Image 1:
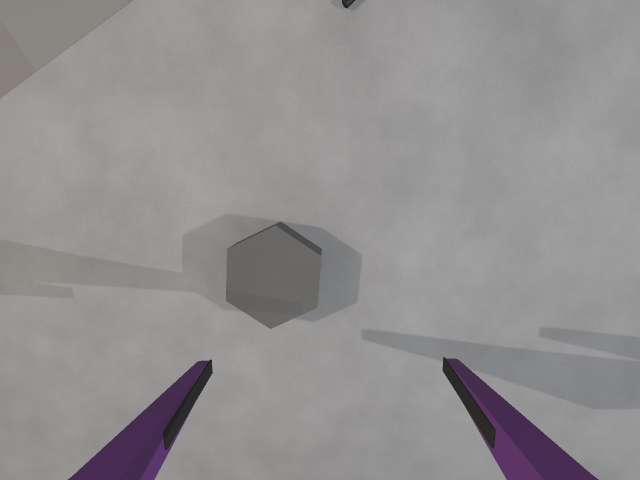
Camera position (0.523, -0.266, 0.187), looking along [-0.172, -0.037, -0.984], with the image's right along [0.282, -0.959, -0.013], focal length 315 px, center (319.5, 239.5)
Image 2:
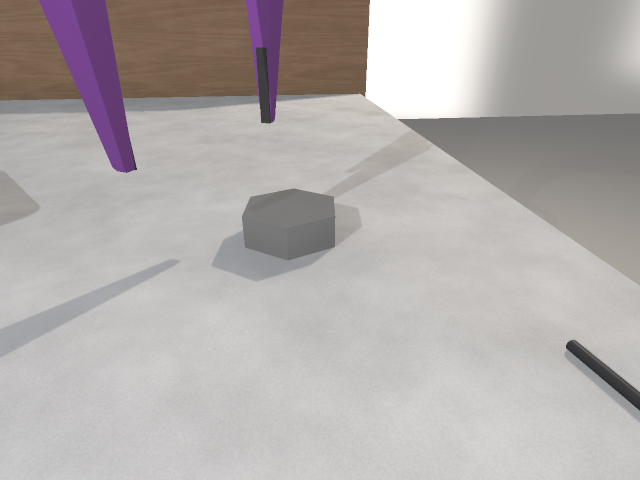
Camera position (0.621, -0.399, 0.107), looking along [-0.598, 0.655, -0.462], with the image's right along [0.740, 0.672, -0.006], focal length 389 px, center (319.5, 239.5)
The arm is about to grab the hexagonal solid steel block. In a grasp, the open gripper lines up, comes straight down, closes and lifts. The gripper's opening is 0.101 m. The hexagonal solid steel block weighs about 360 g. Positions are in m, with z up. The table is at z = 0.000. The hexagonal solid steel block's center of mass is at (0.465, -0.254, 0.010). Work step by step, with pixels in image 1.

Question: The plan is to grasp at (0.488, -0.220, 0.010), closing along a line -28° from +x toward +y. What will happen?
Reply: Open fingertips: (170, 281) and (288, 155)
Their height above the table: 0.010 m
Way in: clear.
Between the pads: nothing. They close 0.008 m to the side of it.
Answer: The fingers miss it, and close on air.
